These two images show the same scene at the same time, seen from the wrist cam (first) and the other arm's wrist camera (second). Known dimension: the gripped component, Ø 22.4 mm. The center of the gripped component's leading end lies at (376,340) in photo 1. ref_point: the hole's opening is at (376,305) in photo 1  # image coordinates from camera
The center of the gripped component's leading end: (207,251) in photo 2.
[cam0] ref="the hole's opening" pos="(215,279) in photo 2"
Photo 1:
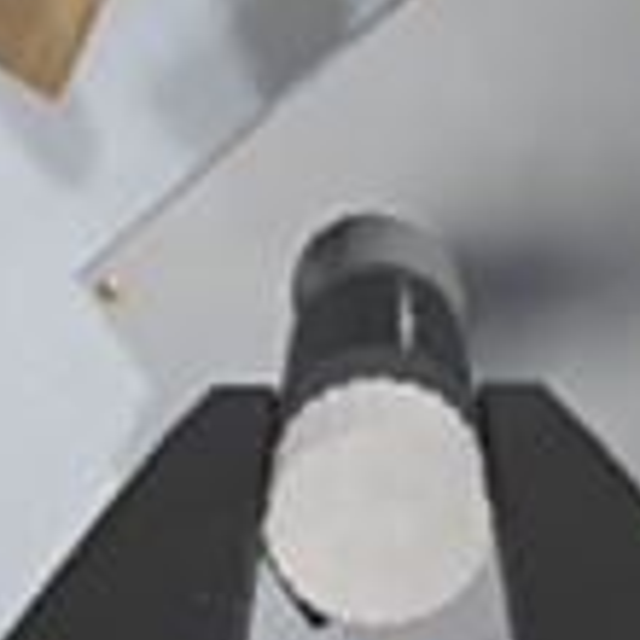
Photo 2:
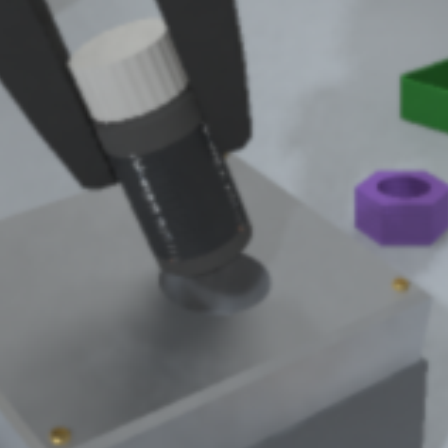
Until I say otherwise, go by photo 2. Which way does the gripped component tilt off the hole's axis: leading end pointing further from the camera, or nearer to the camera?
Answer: nearer
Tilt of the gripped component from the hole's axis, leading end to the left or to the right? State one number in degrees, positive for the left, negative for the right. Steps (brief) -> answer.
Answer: Leading end at (207,251)
50 mm back along its center line: (122,53)
If it were straight, that would be at (216,44)
The difference has a component of 94.3 px to the left
At about 5.07 px/mm, that's 94.3 / 5.07 = 18.6 mm
Its back end leans asin(18.6 / 50) = 22° that way, so its leading end points to the right
Answer: -22
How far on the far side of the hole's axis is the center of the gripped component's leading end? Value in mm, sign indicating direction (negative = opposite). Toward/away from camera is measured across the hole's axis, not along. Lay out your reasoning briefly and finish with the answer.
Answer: Photo 2: leading end at (207,251), hole at (215,279)
Photo 1: leading end at (376,340), hole at (376,305)
Let g be the gap along the axis, d the offset away from photo 2's camera, and s the offset to the right in photo 2
s ≈ -1.9 mm
In photo 2 it looks 6.1 mm out along the axis: 0.8 g + 0.59 d = 6.1
In photo 1 it looks 3.6 mm across the axis (down is positive): 0.79 d - 0.62 s = 3.6
Solving: g = 5.4 mm, d = 3.1 mm
Answer: 3.1
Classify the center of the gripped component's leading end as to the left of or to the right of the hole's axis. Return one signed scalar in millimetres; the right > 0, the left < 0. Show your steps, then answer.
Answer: Leading end at (207,251), hole at (215,279)
Gap along the axis ≈ 5.3 mm
Pushed straight in, it lands at (206,271)
Its miss has a component of 8.5 px to the left
Scale that way ≈ 4.5 px/mm
Offset = 8.5 / 4.5 = 1.9 mm
Answer: -1.9
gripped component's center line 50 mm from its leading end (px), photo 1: (378,517)
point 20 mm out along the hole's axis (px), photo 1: (314,352)
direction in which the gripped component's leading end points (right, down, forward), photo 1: [0.01, -0.23, 0.97]
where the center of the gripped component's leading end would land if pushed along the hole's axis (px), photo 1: (391,328)
